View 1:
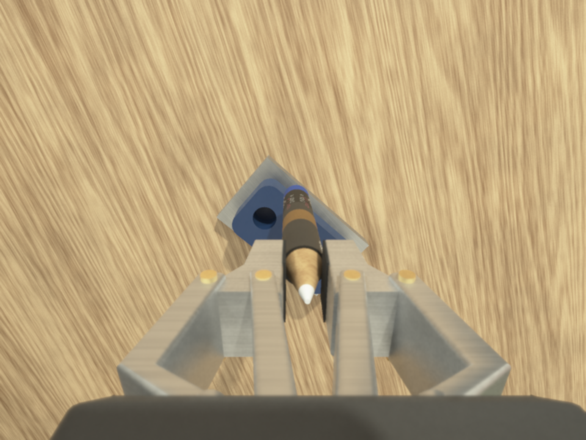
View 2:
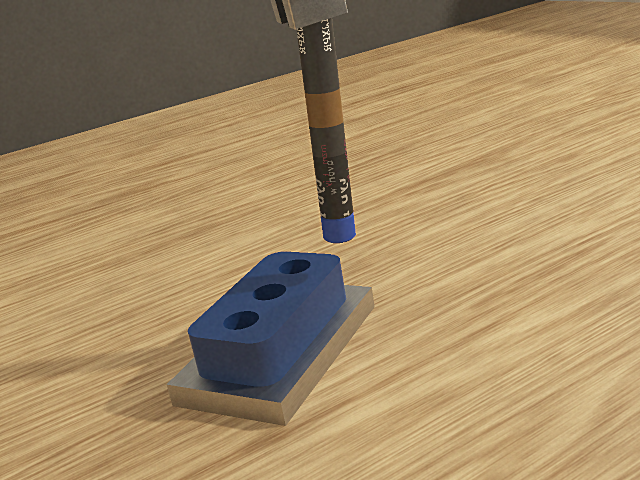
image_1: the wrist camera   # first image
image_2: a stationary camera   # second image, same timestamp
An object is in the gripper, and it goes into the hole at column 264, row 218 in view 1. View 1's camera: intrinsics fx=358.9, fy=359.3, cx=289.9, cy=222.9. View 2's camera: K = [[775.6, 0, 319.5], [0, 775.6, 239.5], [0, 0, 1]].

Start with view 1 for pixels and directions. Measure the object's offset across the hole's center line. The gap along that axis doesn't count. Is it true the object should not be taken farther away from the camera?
No

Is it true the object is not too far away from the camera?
Yes

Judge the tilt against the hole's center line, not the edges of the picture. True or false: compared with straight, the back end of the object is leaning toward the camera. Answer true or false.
true

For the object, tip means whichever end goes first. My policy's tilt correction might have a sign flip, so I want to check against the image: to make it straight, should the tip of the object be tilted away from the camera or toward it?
The tip should be tilted toward the camera.

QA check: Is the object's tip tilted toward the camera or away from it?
The tip is tilted 2° away from the camera.

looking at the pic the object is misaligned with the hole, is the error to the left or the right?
to the right
